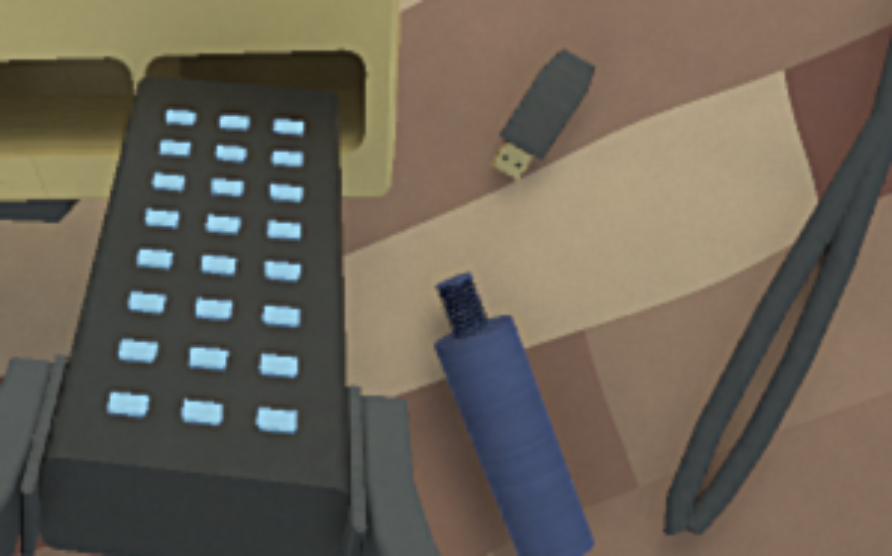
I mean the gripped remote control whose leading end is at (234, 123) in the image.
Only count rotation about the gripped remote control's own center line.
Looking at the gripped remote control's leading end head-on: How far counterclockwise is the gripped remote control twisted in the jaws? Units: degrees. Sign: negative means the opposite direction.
0
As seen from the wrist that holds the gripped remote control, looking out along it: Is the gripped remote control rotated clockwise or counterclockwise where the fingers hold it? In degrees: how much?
0°
